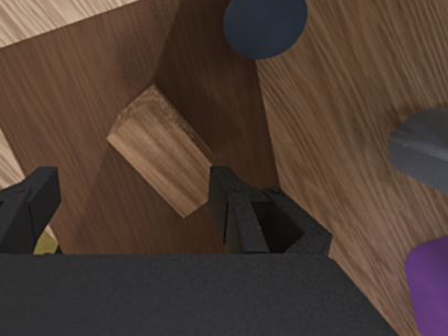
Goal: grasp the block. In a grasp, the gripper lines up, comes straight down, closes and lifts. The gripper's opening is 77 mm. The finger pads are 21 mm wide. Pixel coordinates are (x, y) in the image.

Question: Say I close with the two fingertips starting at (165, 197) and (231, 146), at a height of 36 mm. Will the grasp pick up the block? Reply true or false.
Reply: true
